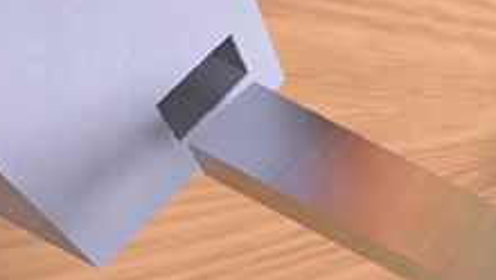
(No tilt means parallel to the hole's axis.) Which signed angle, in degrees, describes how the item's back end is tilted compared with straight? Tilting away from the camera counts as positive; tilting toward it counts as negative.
-2°
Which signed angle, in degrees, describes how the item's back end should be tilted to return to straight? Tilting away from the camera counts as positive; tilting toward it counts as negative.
+2°
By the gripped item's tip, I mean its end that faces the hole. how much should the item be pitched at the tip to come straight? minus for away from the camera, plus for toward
+2°
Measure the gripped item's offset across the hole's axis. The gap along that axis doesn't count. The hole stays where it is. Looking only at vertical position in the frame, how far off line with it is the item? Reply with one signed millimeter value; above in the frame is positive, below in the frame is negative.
-3.0 mm
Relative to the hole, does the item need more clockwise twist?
No.
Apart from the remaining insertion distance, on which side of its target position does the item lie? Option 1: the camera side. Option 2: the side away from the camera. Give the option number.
1
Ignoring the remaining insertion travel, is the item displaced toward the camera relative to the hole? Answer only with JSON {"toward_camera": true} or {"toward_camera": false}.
{"toward_camera": true}
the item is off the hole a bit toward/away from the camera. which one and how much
toward, 1.3 mm
